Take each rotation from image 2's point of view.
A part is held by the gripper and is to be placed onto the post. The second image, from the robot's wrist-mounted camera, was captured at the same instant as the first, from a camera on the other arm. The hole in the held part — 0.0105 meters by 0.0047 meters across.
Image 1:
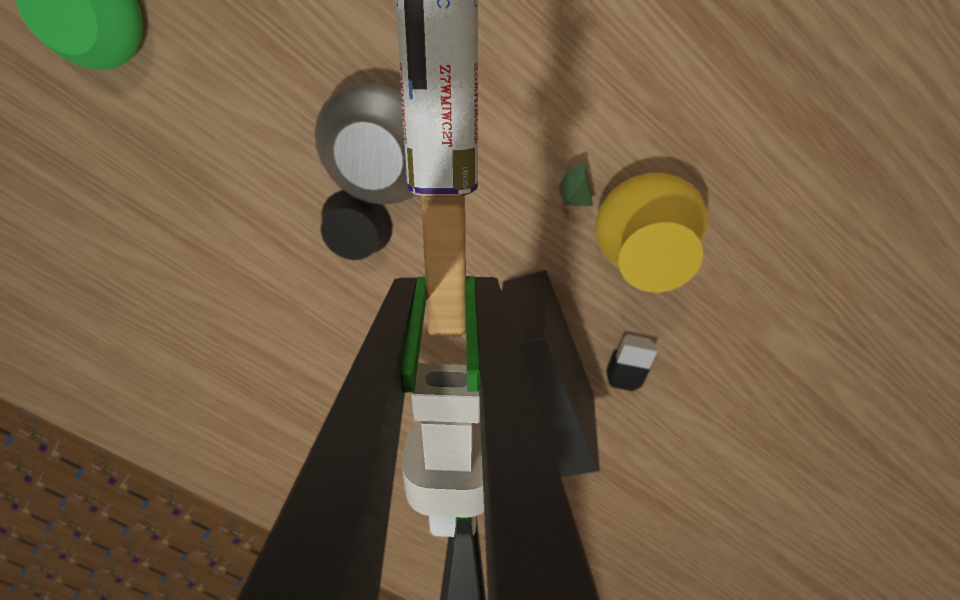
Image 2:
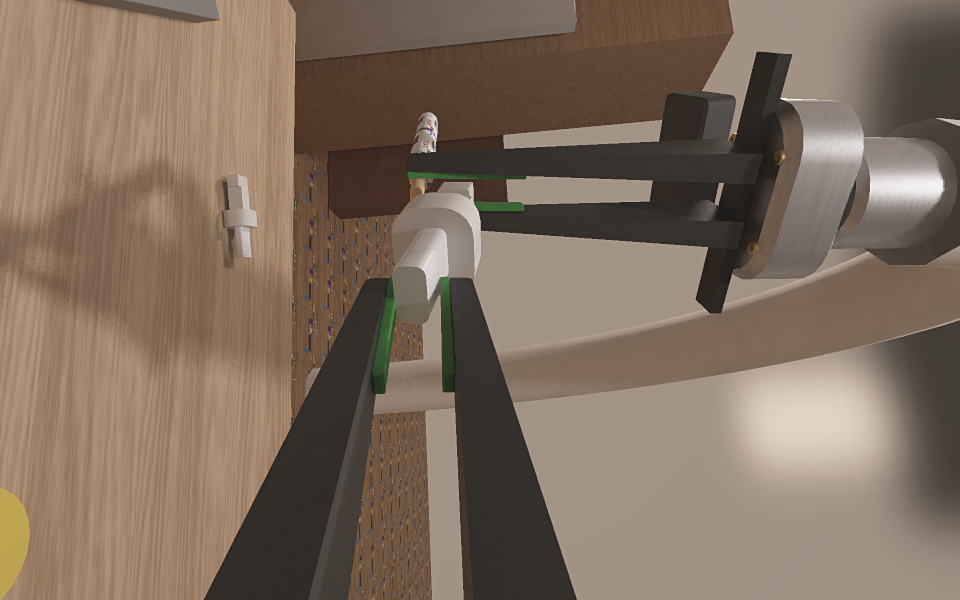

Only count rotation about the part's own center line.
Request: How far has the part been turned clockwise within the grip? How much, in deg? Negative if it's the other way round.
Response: -3
